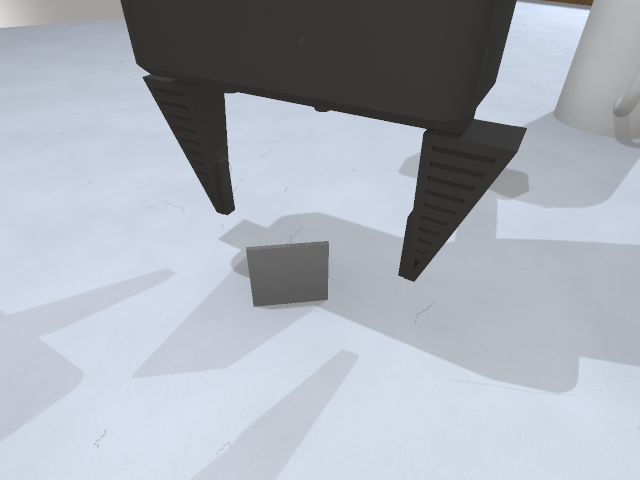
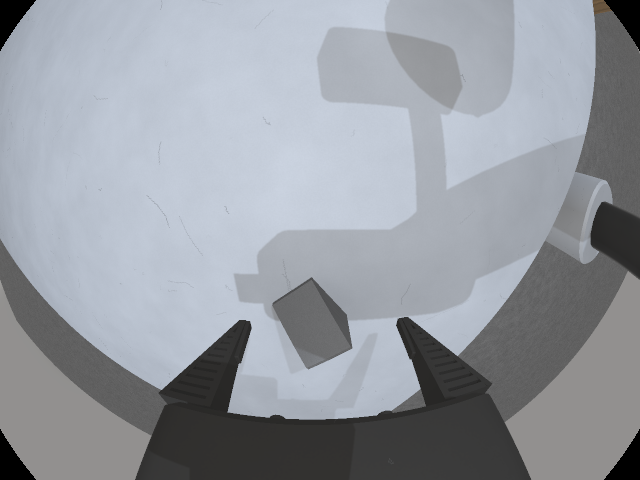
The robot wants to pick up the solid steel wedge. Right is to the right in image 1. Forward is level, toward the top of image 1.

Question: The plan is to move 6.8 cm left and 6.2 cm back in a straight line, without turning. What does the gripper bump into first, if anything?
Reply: Nothing
